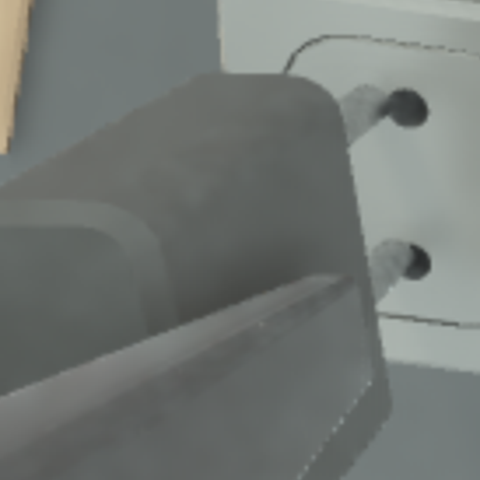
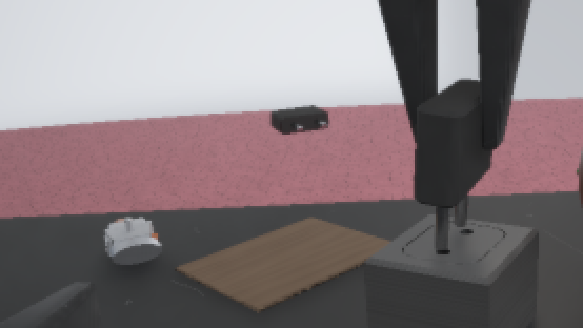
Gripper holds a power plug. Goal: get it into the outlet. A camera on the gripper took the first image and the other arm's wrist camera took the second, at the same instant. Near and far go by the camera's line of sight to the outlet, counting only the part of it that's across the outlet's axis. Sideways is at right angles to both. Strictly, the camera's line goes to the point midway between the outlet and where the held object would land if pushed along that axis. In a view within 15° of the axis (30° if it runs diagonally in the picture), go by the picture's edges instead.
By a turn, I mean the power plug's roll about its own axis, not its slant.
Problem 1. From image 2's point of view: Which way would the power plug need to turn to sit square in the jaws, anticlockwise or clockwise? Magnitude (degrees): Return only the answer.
anticlockwise, 4.2°
